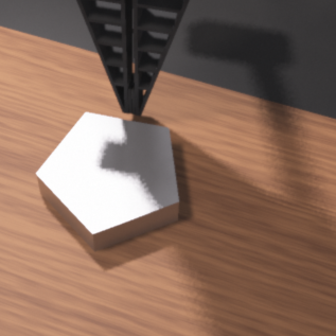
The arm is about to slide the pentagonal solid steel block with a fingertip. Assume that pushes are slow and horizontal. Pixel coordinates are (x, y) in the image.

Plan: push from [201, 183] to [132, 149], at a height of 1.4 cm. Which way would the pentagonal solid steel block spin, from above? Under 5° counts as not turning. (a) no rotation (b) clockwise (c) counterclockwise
c
